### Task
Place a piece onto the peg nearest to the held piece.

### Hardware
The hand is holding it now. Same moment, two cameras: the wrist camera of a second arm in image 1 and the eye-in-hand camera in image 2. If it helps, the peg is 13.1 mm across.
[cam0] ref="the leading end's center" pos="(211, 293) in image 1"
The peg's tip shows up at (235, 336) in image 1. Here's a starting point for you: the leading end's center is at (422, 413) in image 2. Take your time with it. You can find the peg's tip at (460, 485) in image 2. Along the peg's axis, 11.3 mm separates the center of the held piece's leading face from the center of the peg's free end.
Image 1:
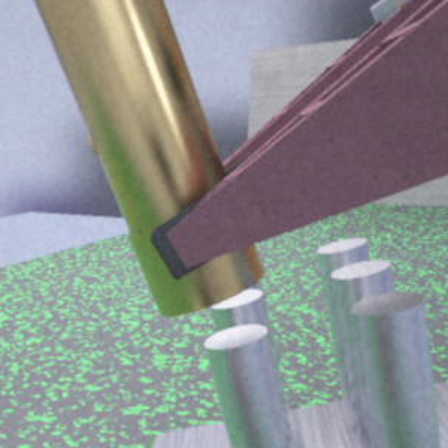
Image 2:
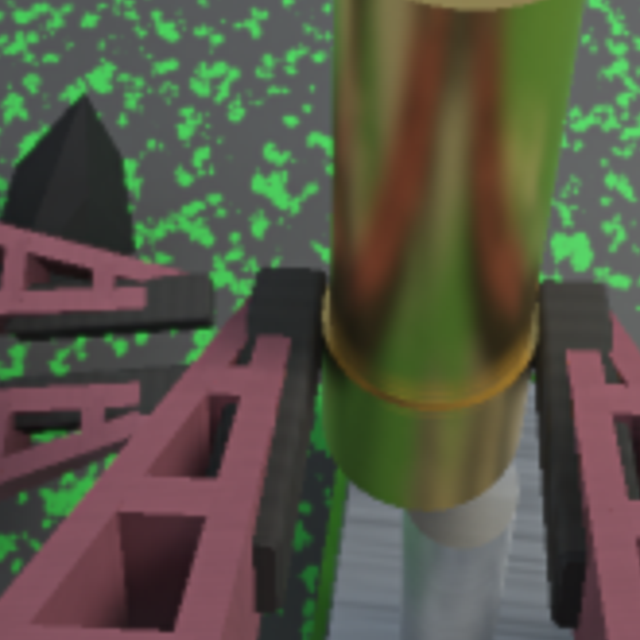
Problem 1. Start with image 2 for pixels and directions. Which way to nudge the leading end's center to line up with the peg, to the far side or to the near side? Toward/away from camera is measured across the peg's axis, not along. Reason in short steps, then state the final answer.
Image 2: leading end at (422, 413), peg at (460, 485)
Image 1: leading end at (211, 293), peg at (235, 336)
Let g be the gap along the axis, d the offset away from image 2's camera, and s the offset to the right in image 2
s ≈ -4.7 mm
In image 2 it looks 6.4 mm out along the axis: 0.39 g + 0.92 d + 0.04 s = 6.4
In image 1 it looks 9.3 mm out along the axis: 0.95 g + 0.02 d + 0.31 s = 9.3
Solving: g = 11.3 mm, d = 2.4 mm
Answer: Near side
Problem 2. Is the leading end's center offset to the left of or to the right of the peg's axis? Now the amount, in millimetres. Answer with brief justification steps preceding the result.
Leading end at (422, 413), peg at (460, 485)
Gap along the axis ≈ 11.3 mm
Pushed straight on, it lands at (420, 460)
Its miss has a component of 41.8 px left
Scale that way ≈ 8.87 px/mm
Offset = 41.8 / 8.87 = 4.7 mm
Answer: 4.7 mm left
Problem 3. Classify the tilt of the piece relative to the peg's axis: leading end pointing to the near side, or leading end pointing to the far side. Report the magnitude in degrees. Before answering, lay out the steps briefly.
Leading end at (422, 413)
50 mm back along its center line: (453, 51)
If it were straight, that would be at (434, 107)
The difference has a component of 61.1 px to the far side
At about 9.35 px/mm, that's 61.1 / 9.35 = 6.5 mm
Its tail end leans asin(6.5 / 50) = 7° that way, so its leading end points to the near side
Answer: 7 degrees to the near side
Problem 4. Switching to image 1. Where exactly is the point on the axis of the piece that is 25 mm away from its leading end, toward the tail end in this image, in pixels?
(163, 168)
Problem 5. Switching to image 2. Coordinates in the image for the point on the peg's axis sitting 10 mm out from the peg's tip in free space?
(464, 444)
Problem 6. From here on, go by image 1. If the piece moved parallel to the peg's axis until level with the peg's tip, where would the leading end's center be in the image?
(224, 346)
